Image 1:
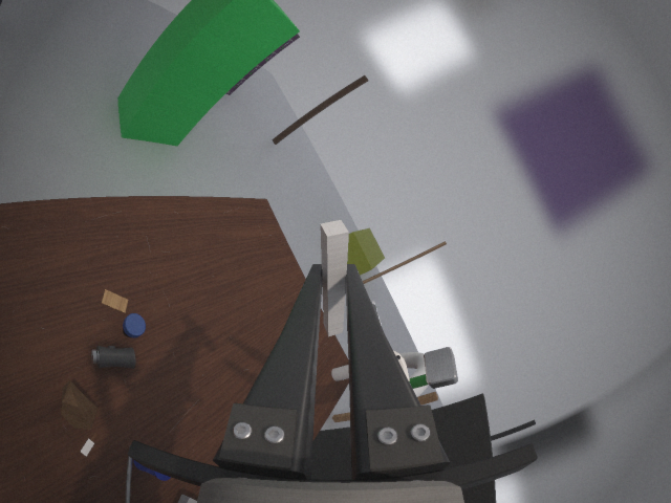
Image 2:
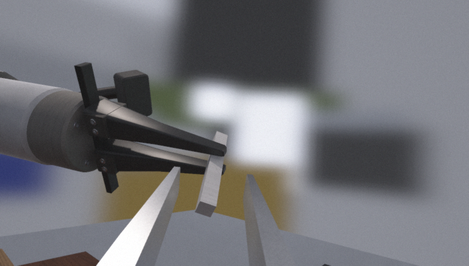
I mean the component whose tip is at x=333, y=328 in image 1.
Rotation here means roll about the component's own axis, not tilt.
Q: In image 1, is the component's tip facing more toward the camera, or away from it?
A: Away

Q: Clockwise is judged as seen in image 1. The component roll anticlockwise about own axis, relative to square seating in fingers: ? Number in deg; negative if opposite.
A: 20
